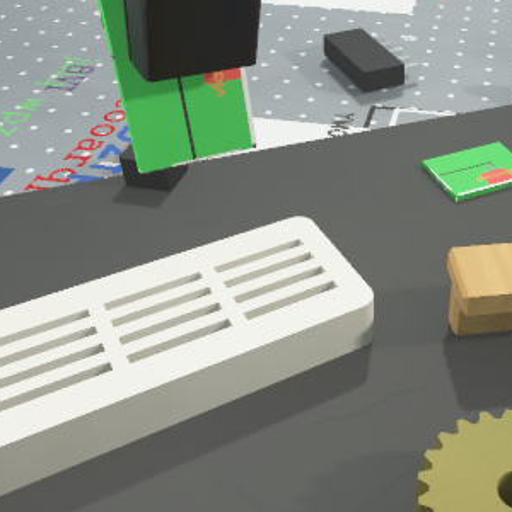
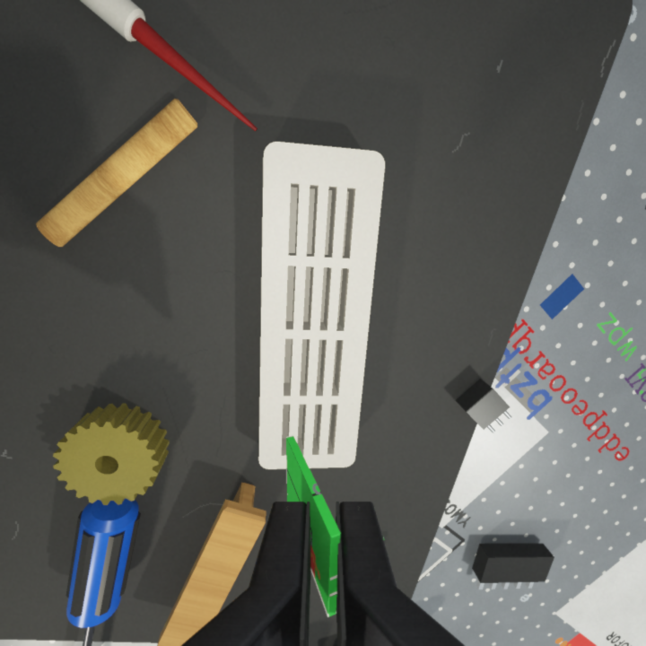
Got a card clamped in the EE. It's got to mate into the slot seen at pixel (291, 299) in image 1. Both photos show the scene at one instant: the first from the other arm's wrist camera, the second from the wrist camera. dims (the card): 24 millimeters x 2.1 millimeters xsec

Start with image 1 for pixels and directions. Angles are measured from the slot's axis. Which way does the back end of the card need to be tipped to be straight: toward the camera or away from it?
The back end needs to be tipped toward the camera.
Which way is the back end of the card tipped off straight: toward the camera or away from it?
The back end is tipped away from the camera.
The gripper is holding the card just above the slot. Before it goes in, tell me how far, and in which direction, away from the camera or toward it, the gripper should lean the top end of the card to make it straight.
15 degrees, toward the camera
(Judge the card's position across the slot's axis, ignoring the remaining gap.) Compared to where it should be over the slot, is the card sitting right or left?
left
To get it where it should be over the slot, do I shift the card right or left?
right
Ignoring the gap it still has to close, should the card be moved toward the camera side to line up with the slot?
No
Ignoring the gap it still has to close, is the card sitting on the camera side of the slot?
Yes
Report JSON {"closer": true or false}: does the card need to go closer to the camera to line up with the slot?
{"closer": false}
